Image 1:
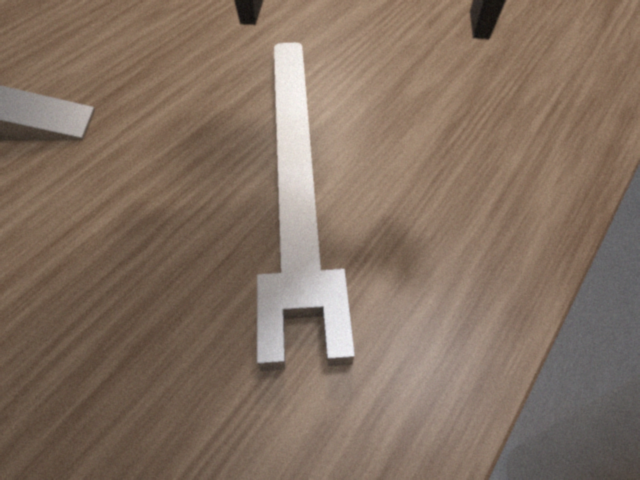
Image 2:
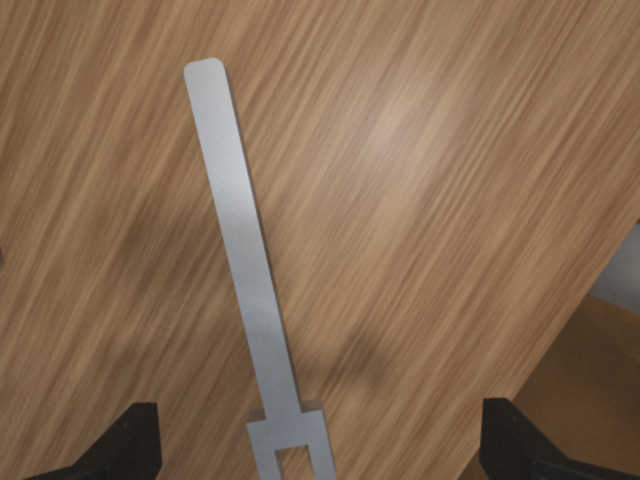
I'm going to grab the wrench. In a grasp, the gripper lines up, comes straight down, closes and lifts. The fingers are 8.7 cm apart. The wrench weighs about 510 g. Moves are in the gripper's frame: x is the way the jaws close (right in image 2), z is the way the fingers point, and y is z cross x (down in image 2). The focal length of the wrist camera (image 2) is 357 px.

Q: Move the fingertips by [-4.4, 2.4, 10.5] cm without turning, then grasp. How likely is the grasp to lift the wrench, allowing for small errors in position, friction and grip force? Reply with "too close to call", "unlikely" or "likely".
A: likely
